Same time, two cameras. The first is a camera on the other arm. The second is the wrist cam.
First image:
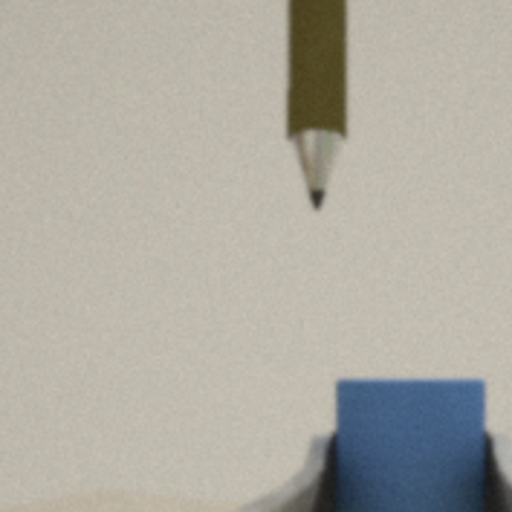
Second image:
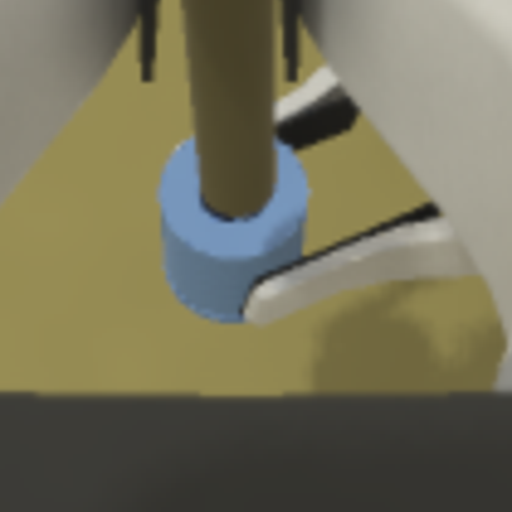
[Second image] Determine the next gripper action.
Tilt the held pen's rear end 2° away from the viewer, pivoting on its leading end. Shift the held pen 0.0010 m to the left and 0.0176 m away from the viewer. Then guide it straight in.
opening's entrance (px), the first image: [410, 379]
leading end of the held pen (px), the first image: [317, 209]
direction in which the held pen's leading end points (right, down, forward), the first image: [0.01, 1.00, 0.01]
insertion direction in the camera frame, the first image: [0.00, 1.00, 0.06]
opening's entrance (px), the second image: [233, 190]
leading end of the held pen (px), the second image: [240, 217]
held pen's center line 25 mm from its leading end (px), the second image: [235, 142]
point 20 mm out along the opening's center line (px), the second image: [235, 132]
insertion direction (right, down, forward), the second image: [0.00, 0.61, 0.79]
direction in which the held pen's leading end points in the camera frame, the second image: [0.03, 0.58, 0.81]
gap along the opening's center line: 0.0282 m
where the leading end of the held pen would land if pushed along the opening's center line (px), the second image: [237, 293]
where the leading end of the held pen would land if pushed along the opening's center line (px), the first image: [316, 379]
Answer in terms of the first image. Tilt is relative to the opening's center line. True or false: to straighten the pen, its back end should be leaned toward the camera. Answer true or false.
true
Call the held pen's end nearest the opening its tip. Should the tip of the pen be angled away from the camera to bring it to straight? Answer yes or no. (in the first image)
yes
